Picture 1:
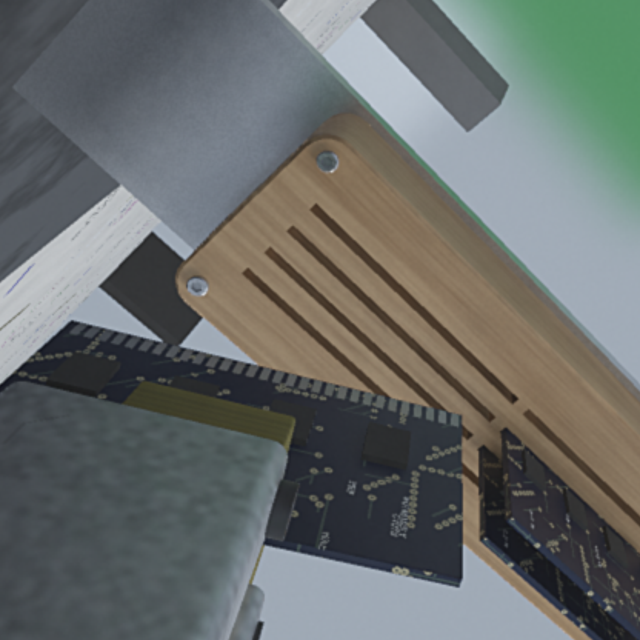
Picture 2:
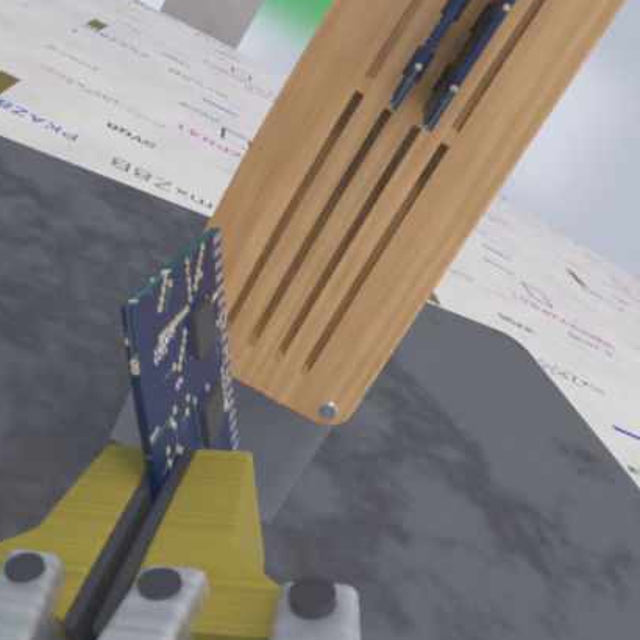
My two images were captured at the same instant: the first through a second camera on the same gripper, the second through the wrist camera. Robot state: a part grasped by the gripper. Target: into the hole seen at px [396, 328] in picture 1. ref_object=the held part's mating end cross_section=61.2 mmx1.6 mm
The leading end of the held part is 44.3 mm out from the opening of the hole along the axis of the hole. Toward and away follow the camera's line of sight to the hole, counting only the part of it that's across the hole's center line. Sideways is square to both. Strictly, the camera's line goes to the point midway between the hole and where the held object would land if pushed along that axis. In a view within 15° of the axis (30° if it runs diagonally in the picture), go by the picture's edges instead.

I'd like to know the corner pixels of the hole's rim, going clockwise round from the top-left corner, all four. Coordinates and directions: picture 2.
[383, 109], [391, 114], [254, 346], [247, 341]
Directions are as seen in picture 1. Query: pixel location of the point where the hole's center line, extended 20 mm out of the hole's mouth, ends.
[386, 374]
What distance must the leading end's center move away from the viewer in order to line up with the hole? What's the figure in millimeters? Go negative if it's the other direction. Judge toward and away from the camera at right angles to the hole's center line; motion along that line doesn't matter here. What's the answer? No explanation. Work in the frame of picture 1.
8.0
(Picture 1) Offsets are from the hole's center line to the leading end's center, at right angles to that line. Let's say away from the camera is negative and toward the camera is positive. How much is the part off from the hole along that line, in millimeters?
+8.0 mm
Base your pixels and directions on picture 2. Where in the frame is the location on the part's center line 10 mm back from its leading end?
[214, 433]
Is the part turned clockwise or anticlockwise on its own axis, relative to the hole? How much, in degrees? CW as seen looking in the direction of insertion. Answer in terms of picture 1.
anticlockwise, 31°
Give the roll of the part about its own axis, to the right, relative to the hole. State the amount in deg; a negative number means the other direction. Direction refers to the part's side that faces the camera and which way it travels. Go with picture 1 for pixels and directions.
-31
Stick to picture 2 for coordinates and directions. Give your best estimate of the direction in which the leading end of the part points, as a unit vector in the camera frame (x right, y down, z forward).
[0.01, -0.34, 0.94]
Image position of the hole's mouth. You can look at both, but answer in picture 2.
[314, 233]
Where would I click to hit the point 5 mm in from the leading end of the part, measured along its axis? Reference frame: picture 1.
[264, 388]
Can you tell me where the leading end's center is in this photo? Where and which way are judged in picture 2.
[230, 405]
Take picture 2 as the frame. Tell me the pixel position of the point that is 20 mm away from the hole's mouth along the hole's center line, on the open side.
[299, 260]
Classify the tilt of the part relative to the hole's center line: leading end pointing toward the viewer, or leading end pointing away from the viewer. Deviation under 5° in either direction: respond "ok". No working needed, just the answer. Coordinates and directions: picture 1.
ok
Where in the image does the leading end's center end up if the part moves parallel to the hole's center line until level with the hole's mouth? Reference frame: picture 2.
[276, 312]
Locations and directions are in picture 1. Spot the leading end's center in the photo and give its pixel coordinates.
[271, 372]
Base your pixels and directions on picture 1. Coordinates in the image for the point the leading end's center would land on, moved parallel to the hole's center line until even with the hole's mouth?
[322, 268]
